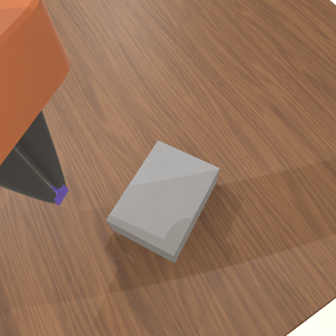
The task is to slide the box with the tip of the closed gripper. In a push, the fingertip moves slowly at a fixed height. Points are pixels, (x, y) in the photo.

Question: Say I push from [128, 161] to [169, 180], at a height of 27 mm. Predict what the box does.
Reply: It slides, and turns clockwise by about 15° (seen from above).
